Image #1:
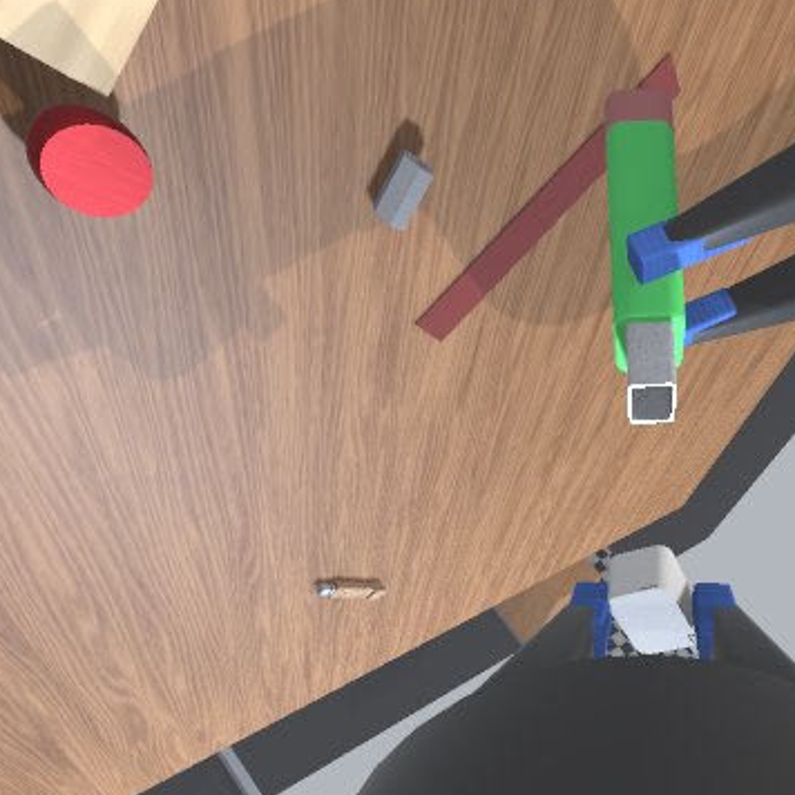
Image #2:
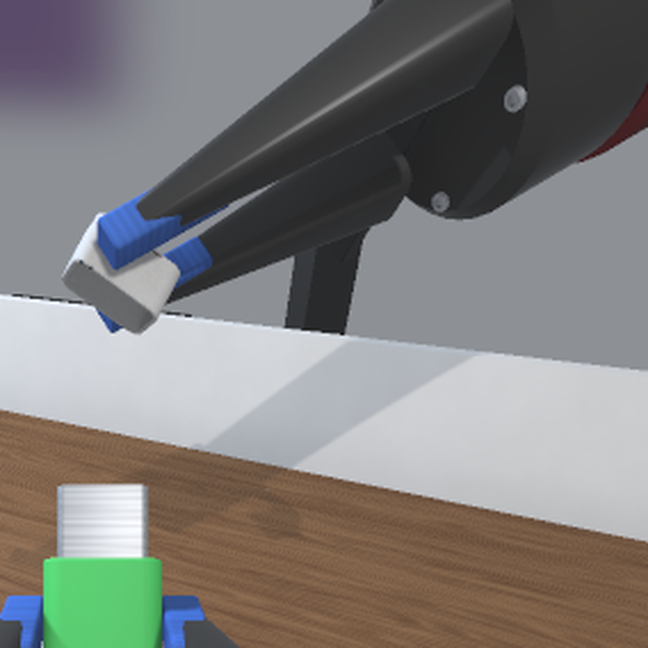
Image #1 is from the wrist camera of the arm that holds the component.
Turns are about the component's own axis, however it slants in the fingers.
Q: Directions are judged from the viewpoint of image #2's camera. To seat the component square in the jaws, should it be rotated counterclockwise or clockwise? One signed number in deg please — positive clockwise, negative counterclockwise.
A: -21
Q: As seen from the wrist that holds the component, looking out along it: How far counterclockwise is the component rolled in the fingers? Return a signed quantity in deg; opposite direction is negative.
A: 21
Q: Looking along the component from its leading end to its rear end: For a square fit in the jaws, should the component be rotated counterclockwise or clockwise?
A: Counterclockwise
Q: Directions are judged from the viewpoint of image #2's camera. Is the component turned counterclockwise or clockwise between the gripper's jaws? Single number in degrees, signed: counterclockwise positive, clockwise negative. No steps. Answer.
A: -21
